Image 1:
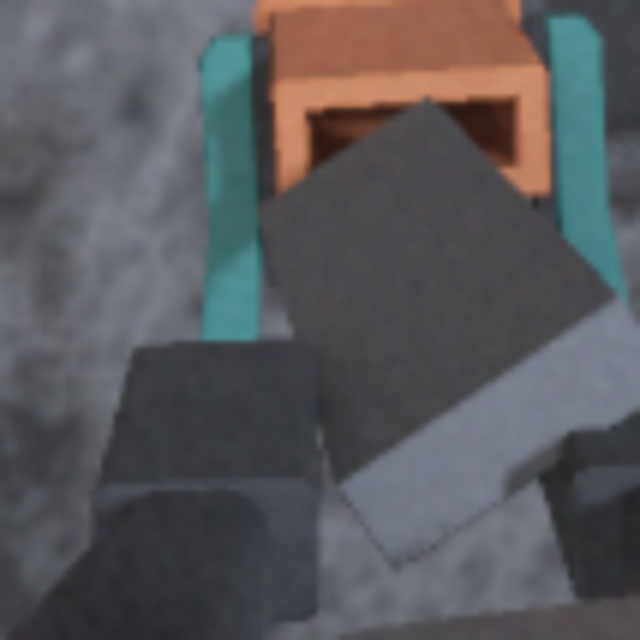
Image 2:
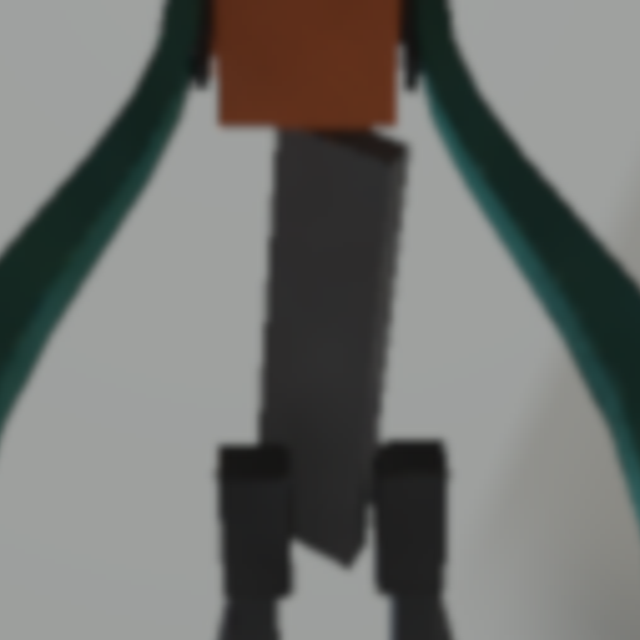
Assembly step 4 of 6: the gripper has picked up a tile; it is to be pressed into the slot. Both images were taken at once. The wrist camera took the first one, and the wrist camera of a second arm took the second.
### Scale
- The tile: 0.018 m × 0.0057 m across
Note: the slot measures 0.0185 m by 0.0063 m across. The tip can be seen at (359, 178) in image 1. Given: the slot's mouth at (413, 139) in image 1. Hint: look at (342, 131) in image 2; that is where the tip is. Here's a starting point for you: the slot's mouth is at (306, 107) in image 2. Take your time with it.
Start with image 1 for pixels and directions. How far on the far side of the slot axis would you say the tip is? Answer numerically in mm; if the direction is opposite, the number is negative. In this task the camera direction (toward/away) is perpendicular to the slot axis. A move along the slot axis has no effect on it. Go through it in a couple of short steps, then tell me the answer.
Image 1: tip at (359, 178), slot at (413, 139)
Image 2: tip at (342, 131), slot at (306, 107)
Let g be the gap along the axis, d the offset away from image 1's camera, and s the offset to the right in image 1
s ≈ -5.3 mm
In image 1 it looks 2.0 mm out along the axis: 0.26 g + 0.96 d + 0.05 s = 2.0
In image 2 it looks 3.1 mm out along the axis: 0.87 g + 0.49 d - 0.08 s = 3.1
Solving: g = 2.1 mm, d = 1.8 mm
=> 1.8

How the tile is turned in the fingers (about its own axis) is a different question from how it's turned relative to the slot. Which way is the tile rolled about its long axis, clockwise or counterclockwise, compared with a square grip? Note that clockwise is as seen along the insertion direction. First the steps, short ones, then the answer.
Across its tip, its midline runs from (274, 235) to (445, 121)
Square in the fingers, that would run from (257, 183) to (461, 173)
So it's rolled about 31° counterclockwise
=> Counterclockwise

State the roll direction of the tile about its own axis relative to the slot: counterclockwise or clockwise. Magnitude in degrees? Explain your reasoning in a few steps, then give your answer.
Across its tip, its midline runs from (274, 235) to (445, 121)
Matched to the slot, that would run from (257, 186) to (461, 170)
So it's rolled about 30° counterclockwise
=> 30° counterclockwise

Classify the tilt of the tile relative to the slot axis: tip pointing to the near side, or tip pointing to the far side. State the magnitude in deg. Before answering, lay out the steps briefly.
Tip at (359, 178)
50 mm back along its center line: (435, 309)
If it were straight, that would be at (396, 385)
The difference has a component of 63.6 px to the near side
At about 14.55 px/mm, that's 63.6 / 14.55 = 4.4 mm
Its back end leans asin(4.4 / 50) = 5° that way, so its tip points to the far side
=> 5° to the far side
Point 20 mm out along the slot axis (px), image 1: (431, 203)
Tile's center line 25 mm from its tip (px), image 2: (330, 273)
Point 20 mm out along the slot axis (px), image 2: (306, 231)
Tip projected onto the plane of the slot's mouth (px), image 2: (343, 118)
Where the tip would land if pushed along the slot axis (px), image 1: (358, 172)
